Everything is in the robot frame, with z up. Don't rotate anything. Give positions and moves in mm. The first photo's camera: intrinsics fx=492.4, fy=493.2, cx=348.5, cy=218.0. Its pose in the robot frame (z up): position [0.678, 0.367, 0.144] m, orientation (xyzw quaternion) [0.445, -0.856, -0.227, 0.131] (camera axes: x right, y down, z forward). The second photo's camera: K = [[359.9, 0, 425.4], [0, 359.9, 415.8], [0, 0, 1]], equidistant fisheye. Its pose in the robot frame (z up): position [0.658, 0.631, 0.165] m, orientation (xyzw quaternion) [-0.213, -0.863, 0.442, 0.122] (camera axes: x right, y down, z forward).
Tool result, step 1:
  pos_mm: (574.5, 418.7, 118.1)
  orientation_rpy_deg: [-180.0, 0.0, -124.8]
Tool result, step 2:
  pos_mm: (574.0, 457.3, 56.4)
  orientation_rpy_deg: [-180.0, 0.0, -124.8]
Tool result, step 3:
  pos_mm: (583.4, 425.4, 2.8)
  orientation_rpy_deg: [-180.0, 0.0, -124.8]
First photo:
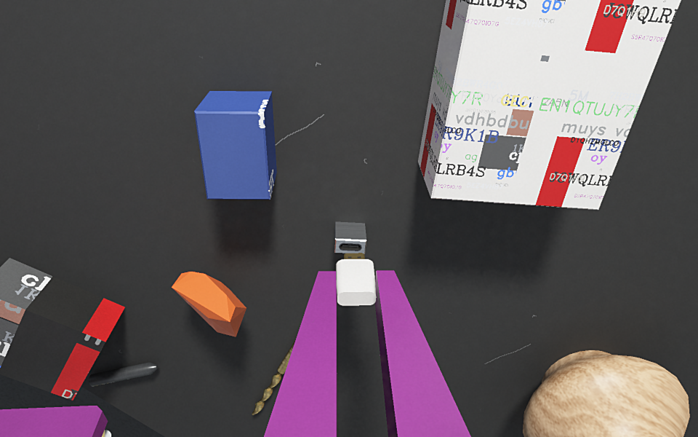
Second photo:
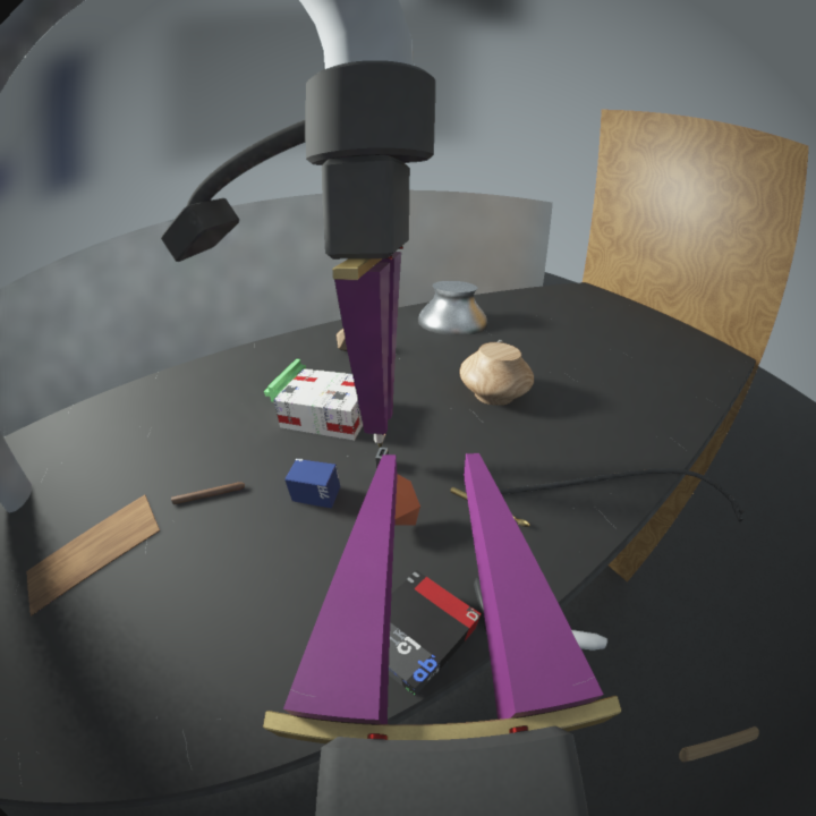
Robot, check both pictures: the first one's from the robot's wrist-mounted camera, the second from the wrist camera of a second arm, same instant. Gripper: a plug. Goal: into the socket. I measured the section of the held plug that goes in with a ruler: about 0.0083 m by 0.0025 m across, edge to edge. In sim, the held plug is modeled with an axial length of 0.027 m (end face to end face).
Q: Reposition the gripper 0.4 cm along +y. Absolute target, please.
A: (583.4, 429.4, 2.8)
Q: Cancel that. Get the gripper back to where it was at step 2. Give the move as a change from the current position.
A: (-9.4, 31.9, 53.6)
